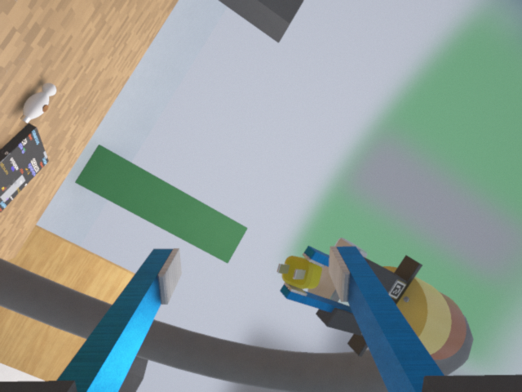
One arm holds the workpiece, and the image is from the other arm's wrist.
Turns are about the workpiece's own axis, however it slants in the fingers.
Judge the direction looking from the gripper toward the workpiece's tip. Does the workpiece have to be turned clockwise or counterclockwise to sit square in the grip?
Counterclockwise
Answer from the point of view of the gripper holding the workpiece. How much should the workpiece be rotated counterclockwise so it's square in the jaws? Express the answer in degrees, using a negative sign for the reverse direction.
+19
